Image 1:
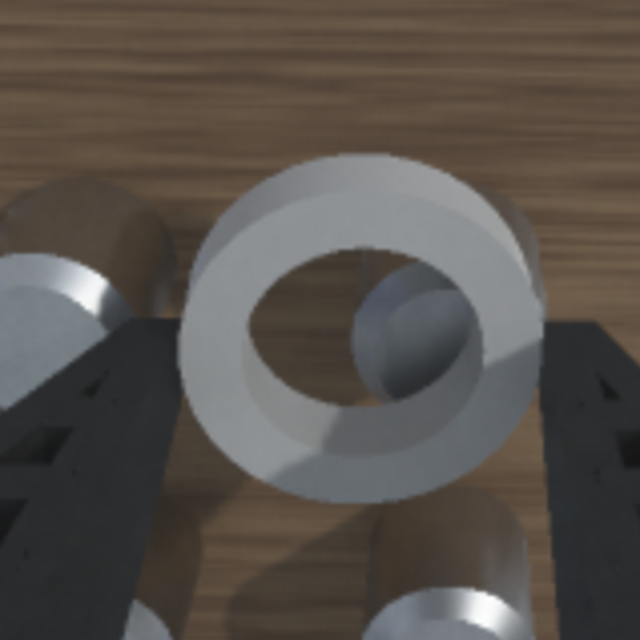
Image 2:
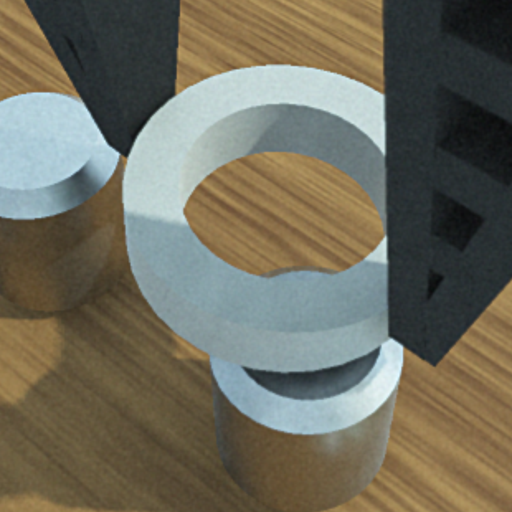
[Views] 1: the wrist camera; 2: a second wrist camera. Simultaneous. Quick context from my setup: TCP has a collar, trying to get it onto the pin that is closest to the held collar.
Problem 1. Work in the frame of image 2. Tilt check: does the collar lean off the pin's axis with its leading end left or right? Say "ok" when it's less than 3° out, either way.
Left
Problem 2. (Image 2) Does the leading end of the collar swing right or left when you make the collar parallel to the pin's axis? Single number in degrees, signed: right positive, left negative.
4
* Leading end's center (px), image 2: (282, 233)
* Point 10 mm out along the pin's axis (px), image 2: (310, 265)
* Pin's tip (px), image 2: (306, 332)
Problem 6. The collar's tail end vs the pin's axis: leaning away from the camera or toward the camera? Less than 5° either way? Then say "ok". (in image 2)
ok
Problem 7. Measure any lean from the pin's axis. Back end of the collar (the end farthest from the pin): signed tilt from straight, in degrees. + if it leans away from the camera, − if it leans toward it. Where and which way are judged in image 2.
-3°
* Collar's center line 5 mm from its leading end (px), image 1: (362, 342)
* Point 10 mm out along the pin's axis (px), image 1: (451, 423)
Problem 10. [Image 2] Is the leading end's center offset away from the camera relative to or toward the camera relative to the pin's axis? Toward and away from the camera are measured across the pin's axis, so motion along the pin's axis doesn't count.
Away
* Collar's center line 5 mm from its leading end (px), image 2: (286, 200)
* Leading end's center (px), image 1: (360, 311)
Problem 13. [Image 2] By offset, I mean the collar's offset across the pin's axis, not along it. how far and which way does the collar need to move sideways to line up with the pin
2 mm right
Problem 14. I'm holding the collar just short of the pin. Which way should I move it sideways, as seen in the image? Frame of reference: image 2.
Right.
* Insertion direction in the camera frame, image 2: [0.00, 0.64, 0.77]
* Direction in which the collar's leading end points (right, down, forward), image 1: [-0.08, -0.44, 0.89]
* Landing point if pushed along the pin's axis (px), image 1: (362, 297)
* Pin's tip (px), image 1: (451, 357)
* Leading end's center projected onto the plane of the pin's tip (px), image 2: (281, 248)
